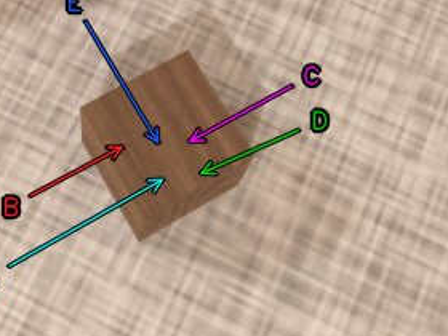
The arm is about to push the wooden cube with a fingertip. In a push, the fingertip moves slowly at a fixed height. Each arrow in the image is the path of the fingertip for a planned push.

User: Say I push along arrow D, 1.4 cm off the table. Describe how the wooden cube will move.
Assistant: It slides, and turns clockwise by about 20° (seen from above).
